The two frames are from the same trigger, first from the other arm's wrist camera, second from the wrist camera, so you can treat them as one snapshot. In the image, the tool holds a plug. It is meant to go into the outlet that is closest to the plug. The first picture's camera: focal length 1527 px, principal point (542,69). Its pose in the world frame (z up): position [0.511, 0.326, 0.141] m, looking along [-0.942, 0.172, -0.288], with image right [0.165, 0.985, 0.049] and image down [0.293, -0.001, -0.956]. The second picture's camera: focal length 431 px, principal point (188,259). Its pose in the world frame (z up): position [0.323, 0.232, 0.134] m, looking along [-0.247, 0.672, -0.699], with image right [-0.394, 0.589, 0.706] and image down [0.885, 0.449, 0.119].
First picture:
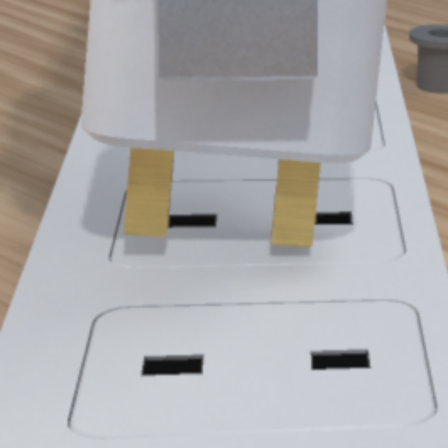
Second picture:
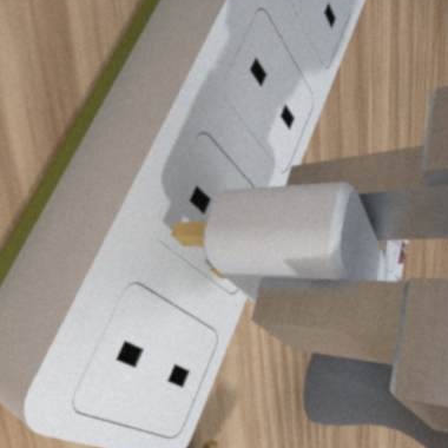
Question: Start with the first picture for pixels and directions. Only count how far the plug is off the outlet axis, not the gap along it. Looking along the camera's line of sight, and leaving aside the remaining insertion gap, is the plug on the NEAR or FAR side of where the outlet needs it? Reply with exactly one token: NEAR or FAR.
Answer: NEAR

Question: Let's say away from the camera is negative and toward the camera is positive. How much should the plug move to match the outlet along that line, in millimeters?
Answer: -15 mm

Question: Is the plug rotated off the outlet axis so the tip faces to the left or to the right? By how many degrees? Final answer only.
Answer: 6° left

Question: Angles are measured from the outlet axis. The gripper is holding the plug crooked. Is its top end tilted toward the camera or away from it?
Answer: away

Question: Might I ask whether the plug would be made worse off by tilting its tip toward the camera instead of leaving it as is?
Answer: Yes

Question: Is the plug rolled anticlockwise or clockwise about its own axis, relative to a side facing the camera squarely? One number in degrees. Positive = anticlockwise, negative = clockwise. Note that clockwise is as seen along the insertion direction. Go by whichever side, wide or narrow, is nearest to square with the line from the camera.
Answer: 0

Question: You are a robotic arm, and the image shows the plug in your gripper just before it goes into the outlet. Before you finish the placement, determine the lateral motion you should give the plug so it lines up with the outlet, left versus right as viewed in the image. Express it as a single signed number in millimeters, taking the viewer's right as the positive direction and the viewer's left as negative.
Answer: +7 mm

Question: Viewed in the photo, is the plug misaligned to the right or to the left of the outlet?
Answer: Left
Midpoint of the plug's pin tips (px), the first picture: (219,238)
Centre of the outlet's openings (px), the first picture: (260,219)
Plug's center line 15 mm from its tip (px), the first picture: (228,143)
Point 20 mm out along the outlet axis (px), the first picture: (260,103)
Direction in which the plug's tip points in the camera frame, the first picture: [-0.12, 0.98, 0.15]
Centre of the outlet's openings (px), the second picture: (220,218)
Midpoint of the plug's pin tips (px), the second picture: (197,252)
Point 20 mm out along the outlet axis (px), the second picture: (273,222)
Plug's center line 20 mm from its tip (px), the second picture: (258,255)
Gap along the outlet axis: 3 mm
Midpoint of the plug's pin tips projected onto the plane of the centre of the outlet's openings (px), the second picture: (190,251)
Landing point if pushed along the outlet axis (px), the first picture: (219,257)

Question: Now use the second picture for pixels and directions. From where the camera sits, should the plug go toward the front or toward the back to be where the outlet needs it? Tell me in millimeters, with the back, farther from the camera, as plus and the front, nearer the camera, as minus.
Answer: +12 mm

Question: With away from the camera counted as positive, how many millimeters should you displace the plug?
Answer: 12 mm
